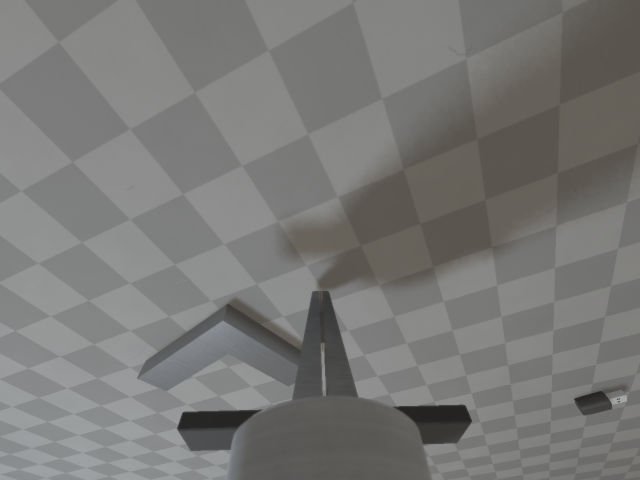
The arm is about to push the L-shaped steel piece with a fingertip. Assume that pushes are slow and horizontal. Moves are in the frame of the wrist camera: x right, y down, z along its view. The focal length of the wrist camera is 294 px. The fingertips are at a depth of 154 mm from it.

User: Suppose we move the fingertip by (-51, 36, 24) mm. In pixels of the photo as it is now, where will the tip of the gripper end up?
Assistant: (235, 346)

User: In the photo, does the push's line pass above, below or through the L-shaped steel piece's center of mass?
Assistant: Through it

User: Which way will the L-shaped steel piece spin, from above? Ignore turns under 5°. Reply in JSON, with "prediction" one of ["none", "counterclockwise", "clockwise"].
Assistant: {"prediction": "none"}
